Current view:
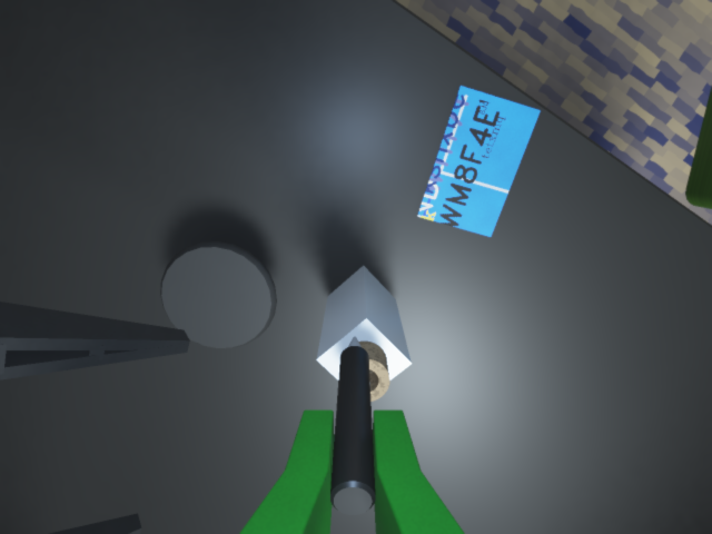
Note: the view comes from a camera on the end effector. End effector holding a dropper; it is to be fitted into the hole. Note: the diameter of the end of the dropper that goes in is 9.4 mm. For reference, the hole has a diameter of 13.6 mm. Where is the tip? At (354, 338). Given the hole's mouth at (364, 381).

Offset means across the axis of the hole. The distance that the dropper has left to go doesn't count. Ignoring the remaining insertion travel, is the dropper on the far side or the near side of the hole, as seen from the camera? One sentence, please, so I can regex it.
It is on the near side.

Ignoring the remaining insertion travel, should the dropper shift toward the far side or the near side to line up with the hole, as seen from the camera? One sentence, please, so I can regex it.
It should shift toward the far side.

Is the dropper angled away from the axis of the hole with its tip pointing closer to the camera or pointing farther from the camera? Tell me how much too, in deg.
Closer, 3°

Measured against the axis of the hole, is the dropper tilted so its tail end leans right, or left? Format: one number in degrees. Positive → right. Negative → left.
0

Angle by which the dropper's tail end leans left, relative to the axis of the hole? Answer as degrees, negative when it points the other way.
0
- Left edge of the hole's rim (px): (350, 381)
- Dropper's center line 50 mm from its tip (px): (353, 413)
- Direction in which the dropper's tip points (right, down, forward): [0.00, -0.35, 0.94]
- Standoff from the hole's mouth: 2 mm
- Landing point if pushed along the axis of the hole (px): (354, 336)
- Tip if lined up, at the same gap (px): (364, 383)
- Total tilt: 3°
